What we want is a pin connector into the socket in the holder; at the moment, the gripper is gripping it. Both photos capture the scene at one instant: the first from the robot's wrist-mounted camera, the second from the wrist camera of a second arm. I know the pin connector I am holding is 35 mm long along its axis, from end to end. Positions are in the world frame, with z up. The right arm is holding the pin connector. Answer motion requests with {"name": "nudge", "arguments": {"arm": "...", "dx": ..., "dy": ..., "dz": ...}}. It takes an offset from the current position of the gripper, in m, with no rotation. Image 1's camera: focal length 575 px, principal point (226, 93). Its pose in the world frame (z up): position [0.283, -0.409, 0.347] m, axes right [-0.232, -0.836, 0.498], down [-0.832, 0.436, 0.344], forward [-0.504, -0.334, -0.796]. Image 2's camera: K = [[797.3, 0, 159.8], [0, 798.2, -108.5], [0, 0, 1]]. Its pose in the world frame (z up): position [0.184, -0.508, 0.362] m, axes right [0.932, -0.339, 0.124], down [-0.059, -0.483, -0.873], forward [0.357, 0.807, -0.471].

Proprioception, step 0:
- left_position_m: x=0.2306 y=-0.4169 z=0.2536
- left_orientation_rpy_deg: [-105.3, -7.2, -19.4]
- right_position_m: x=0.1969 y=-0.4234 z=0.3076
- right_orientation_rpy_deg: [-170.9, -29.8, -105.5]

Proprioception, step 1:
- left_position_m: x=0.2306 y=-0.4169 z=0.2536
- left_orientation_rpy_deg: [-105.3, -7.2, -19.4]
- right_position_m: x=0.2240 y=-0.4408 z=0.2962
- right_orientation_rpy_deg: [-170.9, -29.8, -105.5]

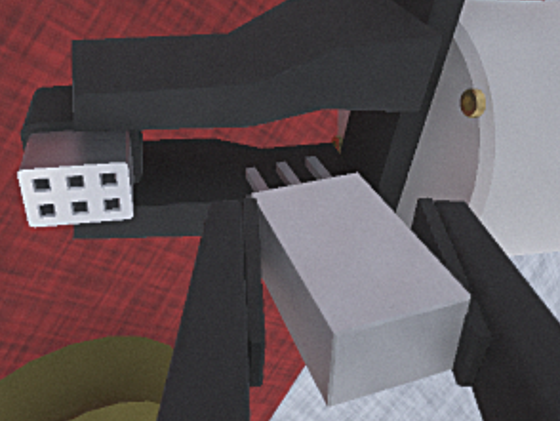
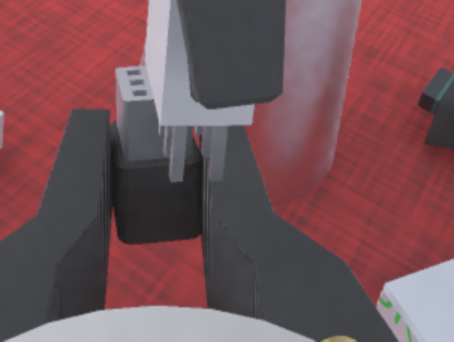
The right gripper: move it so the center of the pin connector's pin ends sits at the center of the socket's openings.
{"name": "nudge", "arguments": {"arm": "right", "dx": 0.0065, "dy": 0.0282, "dz": -0.0137}}
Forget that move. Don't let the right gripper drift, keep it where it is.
{"name": "nudge", "arguments": {"arm": "right", "dx": 0.0000, "dy": 0.0000, "dz": 0.0000}}
